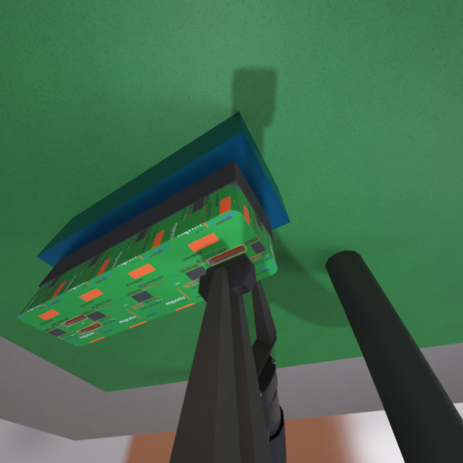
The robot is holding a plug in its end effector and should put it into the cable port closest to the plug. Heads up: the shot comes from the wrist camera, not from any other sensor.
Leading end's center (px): (226, 263)
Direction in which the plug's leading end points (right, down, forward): [-0.01, -0.62, 0.79]
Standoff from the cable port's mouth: 12 mm
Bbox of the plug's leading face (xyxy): [205, 252, 248, 273]
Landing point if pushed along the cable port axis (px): (226, 251)
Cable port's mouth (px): (226, 255)
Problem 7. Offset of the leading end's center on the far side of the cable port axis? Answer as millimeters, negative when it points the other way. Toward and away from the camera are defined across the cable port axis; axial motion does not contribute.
-4
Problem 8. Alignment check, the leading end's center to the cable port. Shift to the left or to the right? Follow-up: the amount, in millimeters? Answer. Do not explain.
Left, 1 mm
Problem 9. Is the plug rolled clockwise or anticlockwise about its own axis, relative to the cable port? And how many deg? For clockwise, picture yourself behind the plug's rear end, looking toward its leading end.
0°
